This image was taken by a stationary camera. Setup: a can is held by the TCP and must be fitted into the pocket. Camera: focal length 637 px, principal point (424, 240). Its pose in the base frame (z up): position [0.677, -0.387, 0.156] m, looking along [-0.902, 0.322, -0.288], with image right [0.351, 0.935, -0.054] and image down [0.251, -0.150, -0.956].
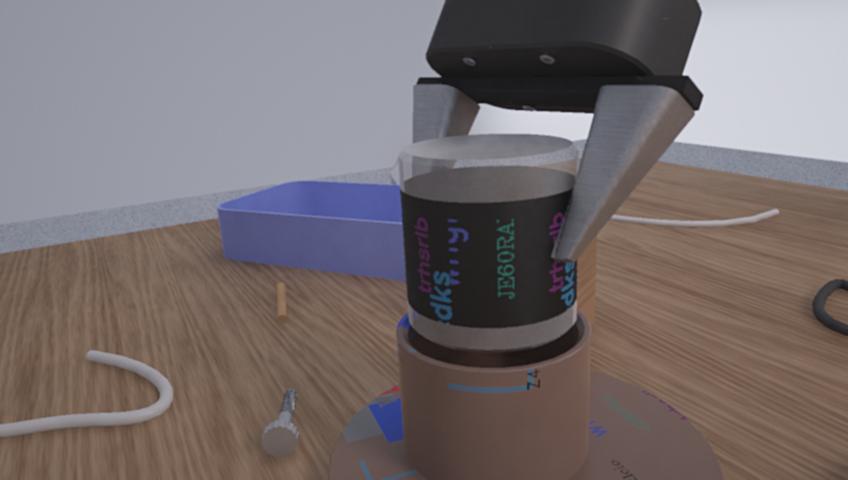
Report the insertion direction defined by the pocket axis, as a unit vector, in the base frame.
[0.00, 0.00, -1.00]
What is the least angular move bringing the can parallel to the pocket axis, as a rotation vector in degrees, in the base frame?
[0, 0, 0]
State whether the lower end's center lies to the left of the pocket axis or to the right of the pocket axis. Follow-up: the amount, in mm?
0.0 mm
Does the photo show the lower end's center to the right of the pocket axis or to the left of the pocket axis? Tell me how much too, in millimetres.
0.0 mm
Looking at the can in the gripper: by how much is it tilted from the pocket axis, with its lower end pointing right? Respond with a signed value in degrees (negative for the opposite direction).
0
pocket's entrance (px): (491, 324)
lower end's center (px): (491, 317)
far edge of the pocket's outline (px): (491, 293)
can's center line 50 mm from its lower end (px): (488, 182)
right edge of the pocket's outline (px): (578, 323)
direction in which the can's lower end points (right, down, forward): [0.05, 0.96, 0.29]
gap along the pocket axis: 2.6 mm
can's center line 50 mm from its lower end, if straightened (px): (488, 182)
